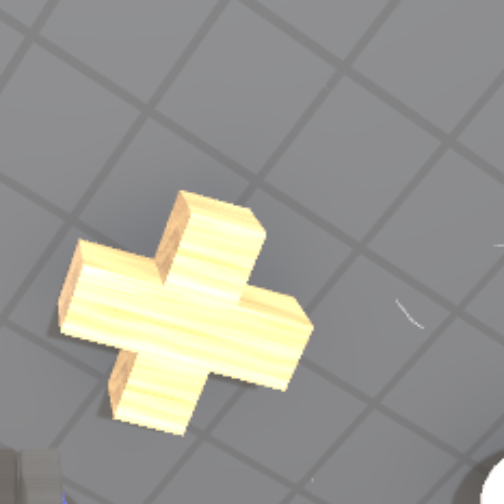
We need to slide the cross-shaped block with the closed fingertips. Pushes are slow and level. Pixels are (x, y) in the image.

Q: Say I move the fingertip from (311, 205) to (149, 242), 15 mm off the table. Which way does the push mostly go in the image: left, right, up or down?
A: left

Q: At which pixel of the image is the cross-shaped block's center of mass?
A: (181, 314)

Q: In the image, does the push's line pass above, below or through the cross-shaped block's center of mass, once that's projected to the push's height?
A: Above it

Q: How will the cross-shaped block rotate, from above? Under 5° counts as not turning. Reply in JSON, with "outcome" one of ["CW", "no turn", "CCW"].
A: {"outcome": "CCW"}
